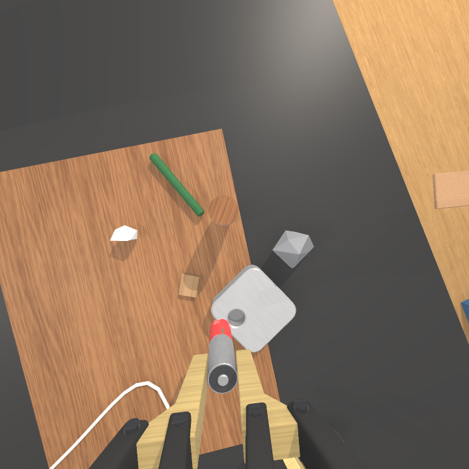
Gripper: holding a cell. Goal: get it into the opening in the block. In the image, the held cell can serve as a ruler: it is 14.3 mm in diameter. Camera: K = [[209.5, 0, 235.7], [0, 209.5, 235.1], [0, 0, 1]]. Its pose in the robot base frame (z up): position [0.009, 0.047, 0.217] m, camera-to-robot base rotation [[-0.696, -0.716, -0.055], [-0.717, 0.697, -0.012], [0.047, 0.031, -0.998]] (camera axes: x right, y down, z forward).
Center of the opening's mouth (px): [236, 318]
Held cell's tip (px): [220, 328]
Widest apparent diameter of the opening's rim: 17 px
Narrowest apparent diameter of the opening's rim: 17 px
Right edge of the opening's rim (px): [245, 318]
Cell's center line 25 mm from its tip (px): [221, 348]
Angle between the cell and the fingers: 3°
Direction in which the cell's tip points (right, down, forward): [-0.10, -0.02, 0.99]
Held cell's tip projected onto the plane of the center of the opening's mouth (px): [221, 308]
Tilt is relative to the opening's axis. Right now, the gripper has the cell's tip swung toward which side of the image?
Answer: Left
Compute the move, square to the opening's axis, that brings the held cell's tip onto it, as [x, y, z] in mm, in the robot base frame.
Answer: [-15.7, -3.1, 0.0]
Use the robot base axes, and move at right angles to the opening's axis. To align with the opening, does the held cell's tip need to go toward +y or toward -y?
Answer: -y
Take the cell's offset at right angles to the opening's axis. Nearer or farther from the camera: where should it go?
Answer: farther
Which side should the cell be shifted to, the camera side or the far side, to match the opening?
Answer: The far side, 9 mm.
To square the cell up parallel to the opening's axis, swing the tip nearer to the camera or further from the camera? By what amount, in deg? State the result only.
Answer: 0°
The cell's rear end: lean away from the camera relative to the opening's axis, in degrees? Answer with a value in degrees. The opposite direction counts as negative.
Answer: 0
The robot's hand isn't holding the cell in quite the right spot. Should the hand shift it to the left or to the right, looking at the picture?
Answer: It should shift it to the right.
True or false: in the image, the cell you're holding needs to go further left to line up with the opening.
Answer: False
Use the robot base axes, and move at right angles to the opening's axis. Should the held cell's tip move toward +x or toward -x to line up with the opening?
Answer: -x
